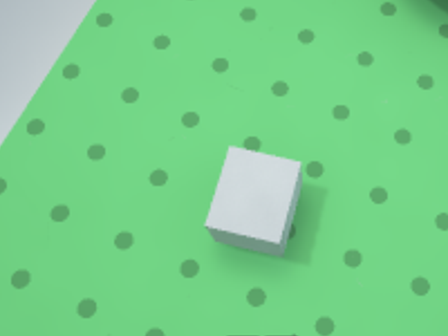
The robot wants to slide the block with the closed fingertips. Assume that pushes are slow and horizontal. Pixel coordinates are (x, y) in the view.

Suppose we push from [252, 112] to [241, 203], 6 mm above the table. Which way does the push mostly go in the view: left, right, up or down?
down

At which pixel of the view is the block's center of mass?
[256, 202]

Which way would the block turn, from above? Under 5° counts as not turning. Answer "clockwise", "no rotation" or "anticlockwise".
anticlockwise
